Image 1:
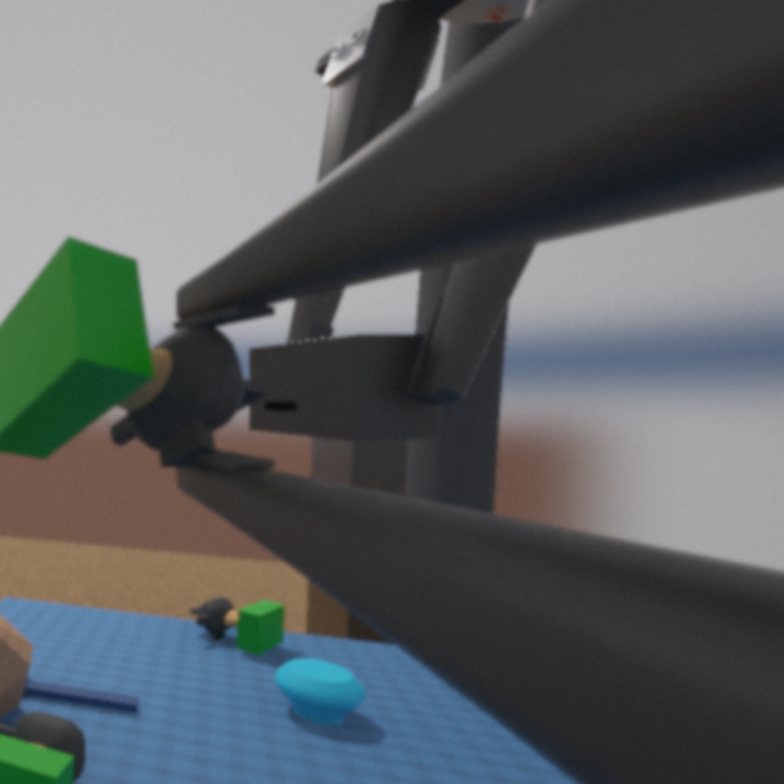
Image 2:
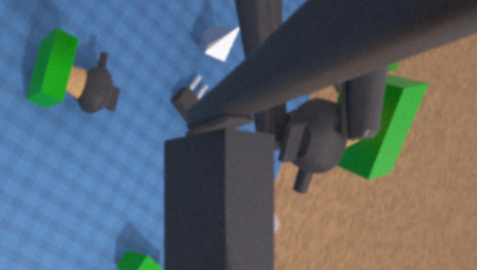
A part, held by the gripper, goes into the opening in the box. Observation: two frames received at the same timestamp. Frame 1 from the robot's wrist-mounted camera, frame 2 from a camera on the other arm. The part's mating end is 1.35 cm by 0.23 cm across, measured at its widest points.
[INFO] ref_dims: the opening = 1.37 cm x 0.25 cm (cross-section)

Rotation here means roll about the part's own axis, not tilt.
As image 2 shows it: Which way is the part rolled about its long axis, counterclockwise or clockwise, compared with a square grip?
clockwise
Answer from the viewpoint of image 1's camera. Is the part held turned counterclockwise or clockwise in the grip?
counterclockwise
